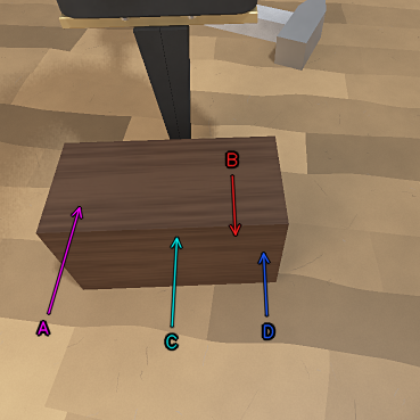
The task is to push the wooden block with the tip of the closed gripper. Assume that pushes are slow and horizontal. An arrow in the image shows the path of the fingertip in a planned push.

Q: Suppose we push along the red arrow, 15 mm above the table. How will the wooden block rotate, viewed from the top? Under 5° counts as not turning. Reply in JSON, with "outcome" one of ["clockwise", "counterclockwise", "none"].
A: {"outcome": "clockwise"}
